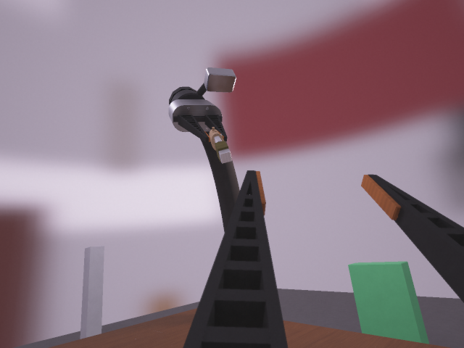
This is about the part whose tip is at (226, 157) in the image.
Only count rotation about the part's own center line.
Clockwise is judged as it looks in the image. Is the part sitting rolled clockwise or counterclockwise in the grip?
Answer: Counterclockwise
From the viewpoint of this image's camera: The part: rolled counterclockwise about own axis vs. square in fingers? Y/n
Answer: Yes
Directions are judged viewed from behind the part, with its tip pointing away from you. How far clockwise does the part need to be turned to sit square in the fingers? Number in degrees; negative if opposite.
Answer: -14.7
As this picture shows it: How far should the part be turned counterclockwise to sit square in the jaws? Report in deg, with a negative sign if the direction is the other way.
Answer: -14.7
